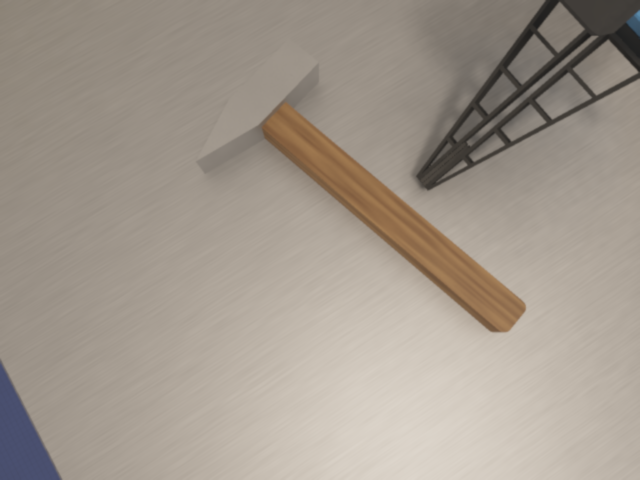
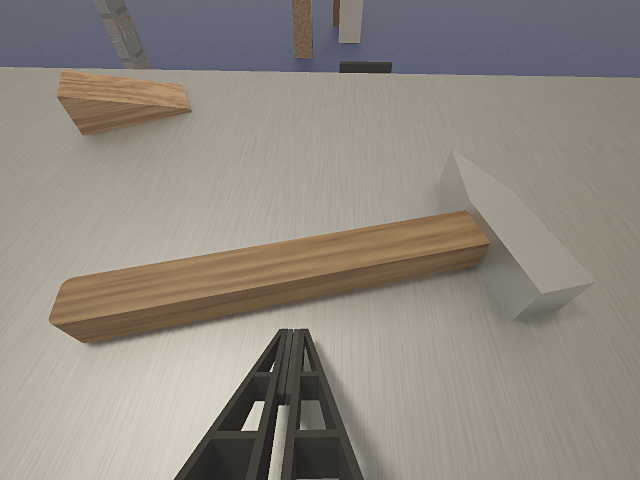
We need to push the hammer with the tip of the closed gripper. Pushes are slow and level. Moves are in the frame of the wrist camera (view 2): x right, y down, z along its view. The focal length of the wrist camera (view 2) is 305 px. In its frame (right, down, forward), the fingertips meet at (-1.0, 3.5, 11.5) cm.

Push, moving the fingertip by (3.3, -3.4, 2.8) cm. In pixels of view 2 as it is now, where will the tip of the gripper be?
(369, 242)

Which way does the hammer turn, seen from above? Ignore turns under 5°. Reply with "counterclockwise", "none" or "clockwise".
clockwise

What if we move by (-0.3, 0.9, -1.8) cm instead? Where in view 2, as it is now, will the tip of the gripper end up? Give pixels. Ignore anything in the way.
(278, 379)
